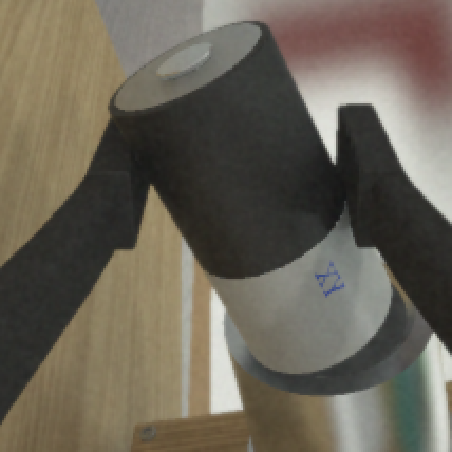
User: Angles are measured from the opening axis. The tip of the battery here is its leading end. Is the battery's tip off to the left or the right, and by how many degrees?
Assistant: The right, 14°

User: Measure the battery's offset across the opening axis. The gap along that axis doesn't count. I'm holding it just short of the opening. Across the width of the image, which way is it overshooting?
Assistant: To the left.

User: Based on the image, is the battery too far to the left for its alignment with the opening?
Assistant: Yes

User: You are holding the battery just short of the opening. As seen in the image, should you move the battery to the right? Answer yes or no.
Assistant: Yes

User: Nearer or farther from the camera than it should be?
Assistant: nearer

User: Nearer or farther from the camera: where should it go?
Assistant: farther

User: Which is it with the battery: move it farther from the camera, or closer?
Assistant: Move it farther from the camera, 4 mm.
